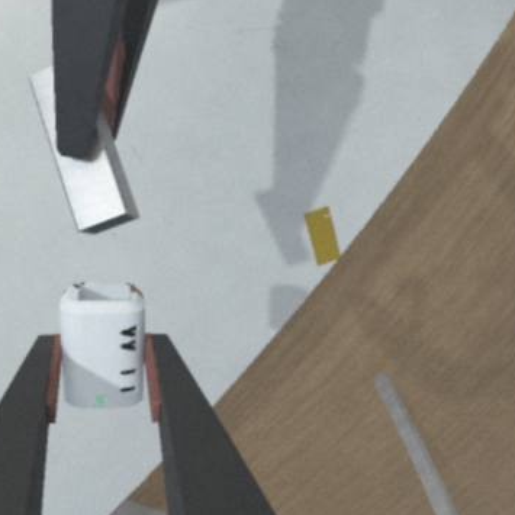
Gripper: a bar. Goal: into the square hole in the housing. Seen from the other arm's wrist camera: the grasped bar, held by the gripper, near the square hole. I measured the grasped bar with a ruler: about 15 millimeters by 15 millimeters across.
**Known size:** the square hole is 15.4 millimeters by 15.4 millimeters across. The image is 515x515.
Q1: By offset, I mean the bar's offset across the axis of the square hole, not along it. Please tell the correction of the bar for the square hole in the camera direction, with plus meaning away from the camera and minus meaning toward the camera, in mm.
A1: +4 mm
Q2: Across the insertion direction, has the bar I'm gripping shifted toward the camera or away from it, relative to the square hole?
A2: It has shifted toward the camera.
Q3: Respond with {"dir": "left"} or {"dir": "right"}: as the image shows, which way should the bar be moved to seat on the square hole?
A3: {"dir": "left"}
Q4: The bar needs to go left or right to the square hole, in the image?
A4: Left
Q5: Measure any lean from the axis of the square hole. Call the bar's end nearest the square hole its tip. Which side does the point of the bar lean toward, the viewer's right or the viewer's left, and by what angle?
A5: The viewer's right, 18°
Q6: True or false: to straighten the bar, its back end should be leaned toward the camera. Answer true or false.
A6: true
